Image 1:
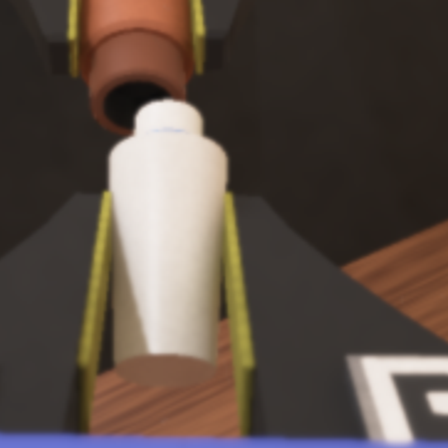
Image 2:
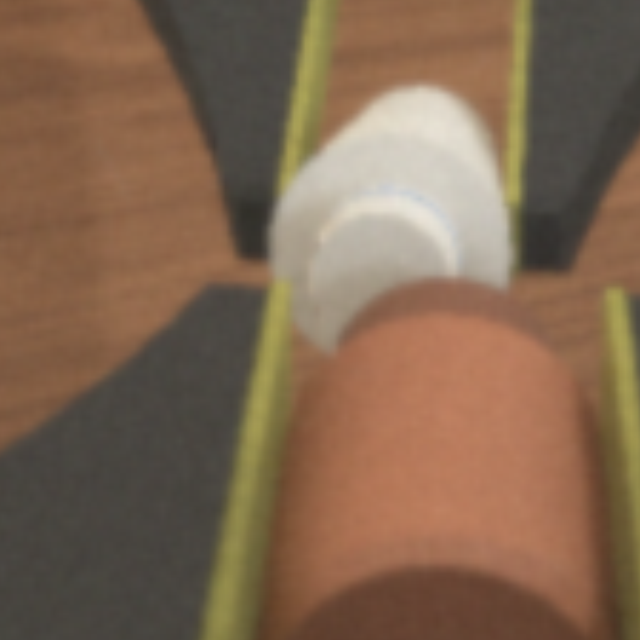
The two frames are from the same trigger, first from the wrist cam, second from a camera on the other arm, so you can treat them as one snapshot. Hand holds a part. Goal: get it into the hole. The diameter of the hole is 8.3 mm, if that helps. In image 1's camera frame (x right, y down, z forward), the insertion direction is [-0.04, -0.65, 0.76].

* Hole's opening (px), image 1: (138, 106)
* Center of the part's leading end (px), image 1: (168, 118)
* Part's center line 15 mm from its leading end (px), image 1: (167, 245)
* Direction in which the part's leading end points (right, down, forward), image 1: [0.02, -0.78, 0.63]
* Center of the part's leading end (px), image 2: (380, 281)
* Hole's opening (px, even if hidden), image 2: (445, 379)
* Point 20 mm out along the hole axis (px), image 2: (449, 205)
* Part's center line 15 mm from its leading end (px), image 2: (404, 210)
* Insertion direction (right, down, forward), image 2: [-0.01, 0.31, -0.95]
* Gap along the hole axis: 5 mm
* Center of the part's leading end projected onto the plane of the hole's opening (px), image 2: (376, 326)
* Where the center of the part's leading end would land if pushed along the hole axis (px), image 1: (167, 88)
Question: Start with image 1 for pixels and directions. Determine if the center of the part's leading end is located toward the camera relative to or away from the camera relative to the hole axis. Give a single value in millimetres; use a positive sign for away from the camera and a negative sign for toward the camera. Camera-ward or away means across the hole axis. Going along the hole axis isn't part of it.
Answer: -3
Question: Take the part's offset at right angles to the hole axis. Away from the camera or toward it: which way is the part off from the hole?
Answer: toward
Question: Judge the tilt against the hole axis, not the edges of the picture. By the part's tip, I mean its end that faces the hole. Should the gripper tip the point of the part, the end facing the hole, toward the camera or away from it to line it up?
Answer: Away from it
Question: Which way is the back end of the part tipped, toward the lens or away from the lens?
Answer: Away from the lens
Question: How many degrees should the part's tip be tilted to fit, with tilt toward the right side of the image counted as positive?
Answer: -3°
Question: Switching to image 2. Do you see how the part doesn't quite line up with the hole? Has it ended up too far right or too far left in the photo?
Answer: It's ended up too far left.
